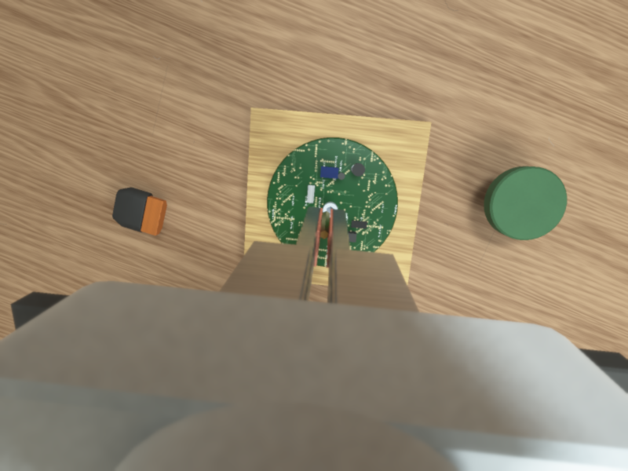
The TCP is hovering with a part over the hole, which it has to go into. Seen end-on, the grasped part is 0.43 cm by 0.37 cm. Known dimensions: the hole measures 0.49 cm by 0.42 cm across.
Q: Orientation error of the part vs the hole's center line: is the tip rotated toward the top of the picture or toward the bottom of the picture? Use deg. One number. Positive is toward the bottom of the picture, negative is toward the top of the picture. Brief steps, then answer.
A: Tip at [326, 214]
30 mm back along its center line: [324, 230]
If it were straight, that would be at [325, 225]
The difference has a component of 5.8 px toward the bottom of the picture
At about 2.15 px/mm, that's 5.8 / 2.15 = 2.7 mm
Its back end leans asin(2.7 / 30) = 5° that way, so its tip points toward the top of the picture
Answer: -5
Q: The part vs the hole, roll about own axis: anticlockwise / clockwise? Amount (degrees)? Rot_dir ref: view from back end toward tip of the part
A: Hard to tell from this view: somewhere between 12 degrees clockwise and 19 degrees anticlockwise. I'd look again from closer, or from another side.
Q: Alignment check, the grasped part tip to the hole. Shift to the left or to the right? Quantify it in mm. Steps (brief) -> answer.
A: Tip at [326, 214], hole at [330, 210]
Gap along the axis ≈ 8.6 mm
Pushed straight in, it lands at [326, 212]
Its miss has a component of 3.9 px to the left
Scale that way ≈ 1.78 px/mm
Offset = 3.9 / 1.78 = 2.2 mm
Answer: right, 2.2 mm
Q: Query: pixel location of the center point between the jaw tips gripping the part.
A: [325, 222]
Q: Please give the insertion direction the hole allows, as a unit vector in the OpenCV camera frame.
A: [0.06, -0.19, 0.98]
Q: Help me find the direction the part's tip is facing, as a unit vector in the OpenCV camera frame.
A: [0.06, -0.28, 0.96]
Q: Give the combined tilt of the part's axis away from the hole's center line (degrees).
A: 5 degrees
